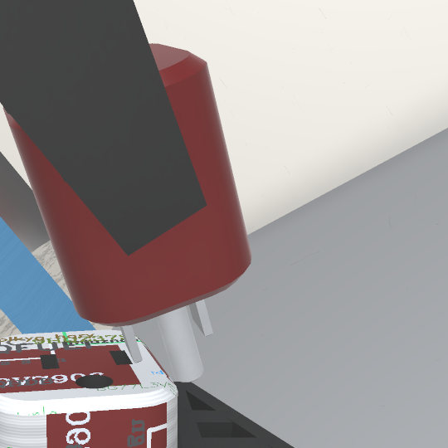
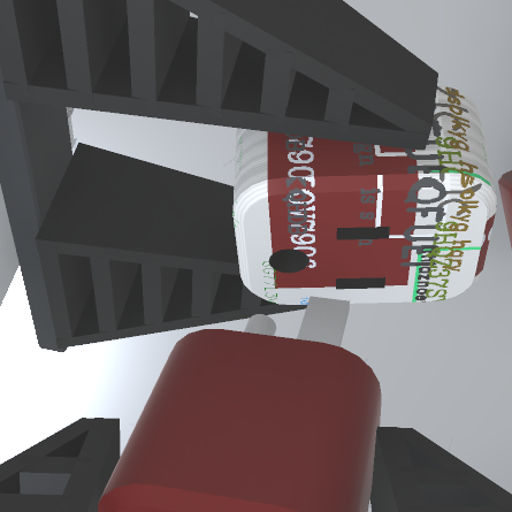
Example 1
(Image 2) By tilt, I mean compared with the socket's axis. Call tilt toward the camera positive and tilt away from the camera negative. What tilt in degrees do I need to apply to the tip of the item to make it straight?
+19°

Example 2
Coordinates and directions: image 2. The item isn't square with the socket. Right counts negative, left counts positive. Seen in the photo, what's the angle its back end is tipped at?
12°

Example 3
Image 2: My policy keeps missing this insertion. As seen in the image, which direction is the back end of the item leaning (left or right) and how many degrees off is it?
Left, 12 degrees

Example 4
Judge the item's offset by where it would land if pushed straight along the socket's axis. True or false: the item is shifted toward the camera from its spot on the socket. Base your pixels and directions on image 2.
False

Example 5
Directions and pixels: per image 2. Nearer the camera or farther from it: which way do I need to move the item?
Nearer the camera.

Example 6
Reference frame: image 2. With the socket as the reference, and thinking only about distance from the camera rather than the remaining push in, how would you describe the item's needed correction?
Closer to the camera

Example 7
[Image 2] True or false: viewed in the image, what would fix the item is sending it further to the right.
True

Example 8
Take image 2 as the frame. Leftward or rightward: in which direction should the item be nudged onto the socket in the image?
Rightward

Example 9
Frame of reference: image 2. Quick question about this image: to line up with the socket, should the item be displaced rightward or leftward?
It should be displaced rightward.
